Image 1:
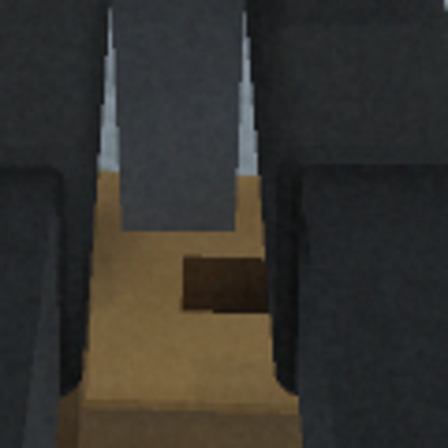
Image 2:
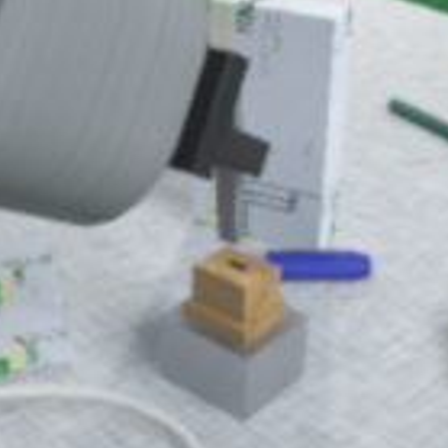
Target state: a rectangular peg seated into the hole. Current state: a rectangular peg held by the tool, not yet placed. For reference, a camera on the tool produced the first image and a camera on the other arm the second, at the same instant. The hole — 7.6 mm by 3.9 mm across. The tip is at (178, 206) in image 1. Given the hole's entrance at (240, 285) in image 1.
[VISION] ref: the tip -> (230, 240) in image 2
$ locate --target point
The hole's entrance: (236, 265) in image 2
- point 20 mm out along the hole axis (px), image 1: (262, 126)
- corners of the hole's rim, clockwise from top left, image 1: (182, 256), (296, 259), (298, 315), (181, 311)
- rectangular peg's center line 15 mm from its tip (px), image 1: (178, 82)
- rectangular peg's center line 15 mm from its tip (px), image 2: (229, 194)
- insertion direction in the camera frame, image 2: [-0.01, 0.86, 0.51]
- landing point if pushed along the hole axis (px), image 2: (229, 257)
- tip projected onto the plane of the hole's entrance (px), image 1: (174, 251)
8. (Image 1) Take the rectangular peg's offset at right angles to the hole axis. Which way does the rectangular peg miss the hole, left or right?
left
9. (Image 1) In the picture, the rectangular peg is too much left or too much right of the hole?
Too much left
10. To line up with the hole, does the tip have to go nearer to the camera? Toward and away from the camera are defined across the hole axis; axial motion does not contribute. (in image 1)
yes
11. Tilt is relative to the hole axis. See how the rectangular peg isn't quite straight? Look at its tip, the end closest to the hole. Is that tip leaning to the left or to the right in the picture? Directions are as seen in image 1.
Right
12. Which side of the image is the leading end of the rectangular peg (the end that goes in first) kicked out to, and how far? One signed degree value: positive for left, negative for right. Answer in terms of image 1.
-2°
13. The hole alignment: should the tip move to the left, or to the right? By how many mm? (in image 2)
right, 2.0 mm
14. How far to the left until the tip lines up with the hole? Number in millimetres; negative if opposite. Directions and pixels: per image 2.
-2.0
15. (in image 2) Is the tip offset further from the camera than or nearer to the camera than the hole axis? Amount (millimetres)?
further, 4.5 mm
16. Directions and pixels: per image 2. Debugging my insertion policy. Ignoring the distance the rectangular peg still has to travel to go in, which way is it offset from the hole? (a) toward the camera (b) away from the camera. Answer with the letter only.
b
